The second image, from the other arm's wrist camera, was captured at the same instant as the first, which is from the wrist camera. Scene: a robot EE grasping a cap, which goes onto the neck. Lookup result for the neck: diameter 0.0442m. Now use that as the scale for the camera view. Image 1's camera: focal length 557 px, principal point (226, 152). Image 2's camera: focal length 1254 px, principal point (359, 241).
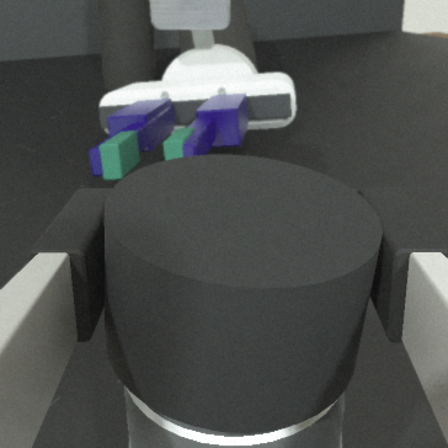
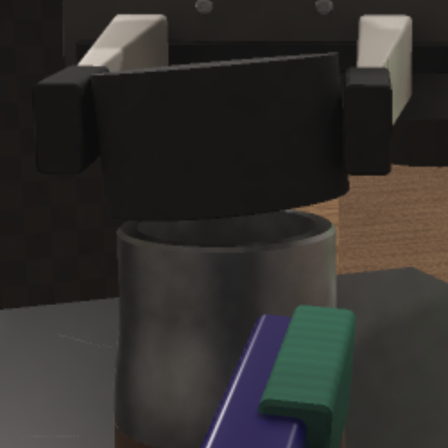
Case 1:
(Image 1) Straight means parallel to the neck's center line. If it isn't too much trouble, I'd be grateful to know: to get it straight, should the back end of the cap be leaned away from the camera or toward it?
Away
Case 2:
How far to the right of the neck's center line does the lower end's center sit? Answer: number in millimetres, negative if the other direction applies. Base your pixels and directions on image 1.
-0.6
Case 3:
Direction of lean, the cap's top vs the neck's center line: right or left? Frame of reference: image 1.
Right
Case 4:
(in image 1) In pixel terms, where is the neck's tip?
(234, 350)
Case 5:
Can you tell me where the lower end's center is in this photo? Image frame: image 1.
(231, 330)
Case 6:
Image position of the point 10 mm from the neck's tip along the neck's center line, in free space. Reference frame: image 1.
(234, 308)
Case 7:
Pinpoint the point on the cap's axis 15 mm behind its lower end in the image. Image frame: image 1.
(237, 265)
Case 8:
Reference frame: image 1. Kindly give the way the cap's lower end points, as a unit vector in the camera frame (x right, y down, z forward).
[-0.08, 0.93, 0.37]
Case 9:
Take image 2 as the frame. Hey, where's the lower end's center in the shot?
(229, 200)
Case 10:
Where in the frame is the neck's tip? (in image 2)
(227, 224)
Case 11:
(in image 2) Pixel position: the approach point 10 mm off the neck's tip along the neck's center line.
(226, 176)
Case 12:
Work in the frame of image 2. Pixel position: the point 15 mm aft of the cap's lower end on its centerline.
(222, 126)
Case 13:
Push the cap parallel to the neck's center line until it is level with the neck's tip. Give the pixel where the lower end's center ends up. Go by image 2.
(230, 224)
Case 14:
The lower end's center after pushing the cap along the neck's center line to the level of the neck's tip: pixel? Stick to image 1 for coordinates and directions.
(231, 351)
